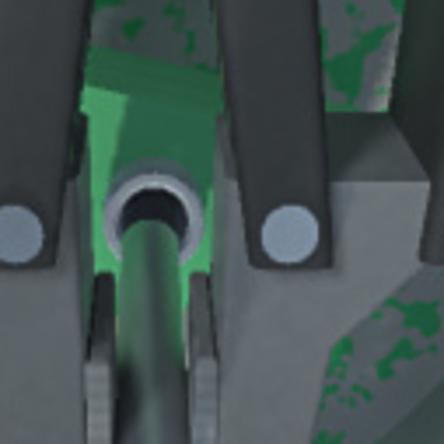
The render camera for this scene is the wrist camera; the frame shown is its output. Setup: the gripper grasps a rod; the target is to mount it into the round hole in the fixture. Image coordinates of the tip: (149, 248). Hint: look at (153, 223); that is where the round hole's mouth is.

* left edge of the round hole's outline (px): (119, 224)
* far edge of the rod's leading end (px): (149, 276)
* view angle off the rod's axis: 22°
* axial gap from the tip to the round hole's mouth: 9.6 mm
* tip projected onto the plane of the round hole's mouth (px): (149, 221)
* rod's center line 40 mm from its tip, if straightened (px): (150, 394)
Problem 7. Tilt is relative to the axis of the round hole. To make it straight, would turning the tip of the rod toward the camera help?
No
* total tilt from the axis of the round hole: 2°
